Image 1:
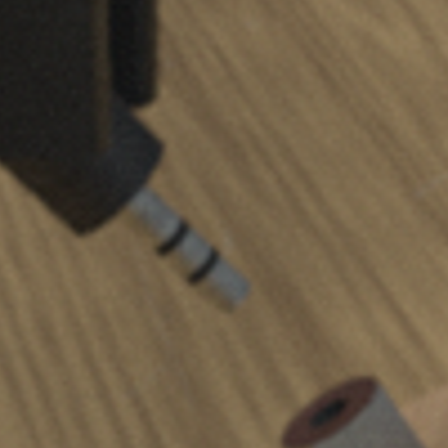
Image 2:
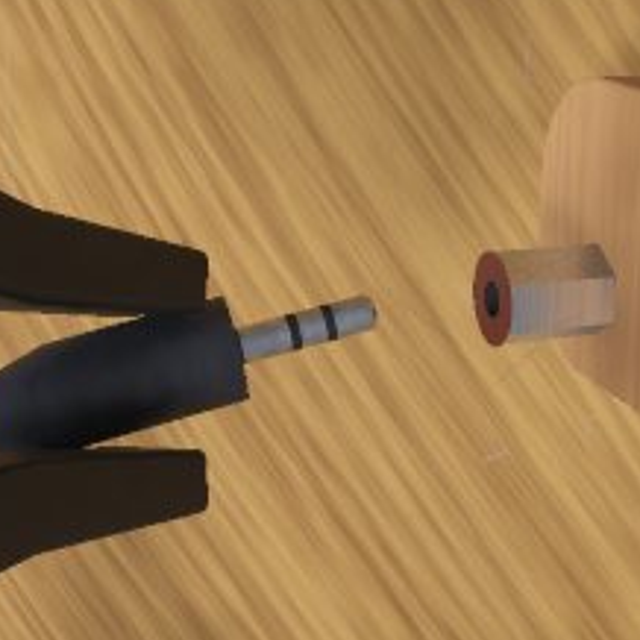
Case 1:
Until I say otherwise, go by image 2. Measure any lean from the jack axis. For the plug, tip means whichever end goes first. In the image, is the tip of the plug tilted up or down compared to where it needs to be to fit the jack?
up
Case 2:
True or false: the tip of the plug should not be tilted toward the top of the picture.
True
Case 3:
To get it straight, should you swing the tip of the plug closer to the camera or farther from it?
farther
